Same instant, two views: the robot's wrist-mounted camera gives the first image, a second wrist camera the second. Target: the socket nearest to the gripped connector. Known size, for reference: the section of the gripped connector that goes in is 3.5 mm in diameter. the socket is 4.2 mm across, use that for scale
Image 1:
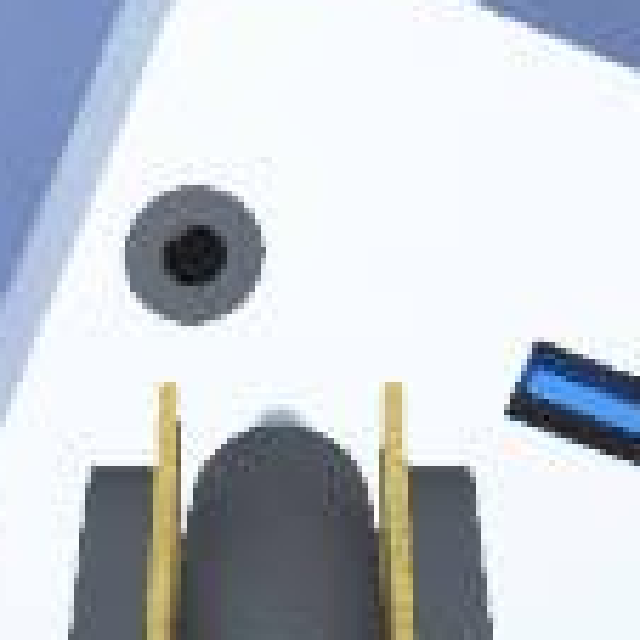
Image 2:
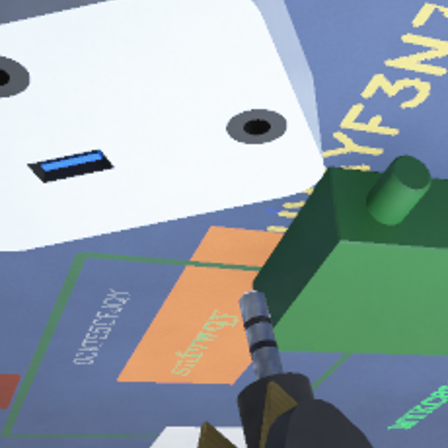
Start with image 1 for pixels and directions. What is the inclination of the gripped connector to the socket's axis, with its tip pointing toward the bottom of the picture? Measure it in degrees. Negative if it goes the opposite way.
0
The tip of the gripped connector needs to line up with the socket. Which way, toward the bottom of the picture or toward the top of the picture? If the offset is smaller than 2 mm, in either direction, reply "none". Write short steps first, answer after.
Tip at (280, 434), socket at (194, 255)
Gap along the axis ≈ 29.2 mm
Pushed straight in, it lands at (197, 315)
Its miss has a component of 60.4 px toward the bottom of the picture
Scale that way ≈ 15.02 px/mm
Offset = 60.4 / 15.02 = 4.0 mm
Answer: up
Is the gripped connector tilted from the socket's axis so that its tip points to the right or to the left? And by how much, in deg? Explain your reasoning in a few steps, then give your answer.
Tip at (280, 434)
30 mm back along its center line: (280, 620)
If it were straight, that would be at (406, 613)
The difference has a component of 123.4 px to the left
At about 22.25 px/mm, that's 123.4 / 22.25 = 5.5 mm
Its tail end leans asin(5.5 / 30) = 11° that way, so its tip points to the right
Answer: 11° right
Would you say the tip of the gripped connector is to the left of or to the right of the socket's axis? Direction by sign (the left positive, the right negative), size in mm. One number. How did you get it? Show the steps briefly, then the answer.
Tip at (280, 434), socket at (194, 255)
Gap along the axis ≈ 29.2 mm
Pushed straight in, it lands at (197, 315)
Its miss has a component of 2.7 px to the right
Scale that way ≈ 15.32 px/mm
Offset = 2.7 / 15.32 = 0.2 mm
Answer: -0.2
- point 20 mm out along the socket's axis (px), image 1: (248, 325)
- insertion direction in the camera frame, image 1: [-0.18, -0.28, 0.94]
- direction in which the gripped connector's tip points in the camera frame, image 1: [0.00, -0.29, 0.96]
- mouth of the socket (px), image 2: (257, 127)
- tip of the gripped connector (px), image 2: (250, 295)
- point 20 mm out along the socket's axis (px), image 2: (266, 243)
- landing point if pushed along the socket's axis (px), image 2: (239, 116)
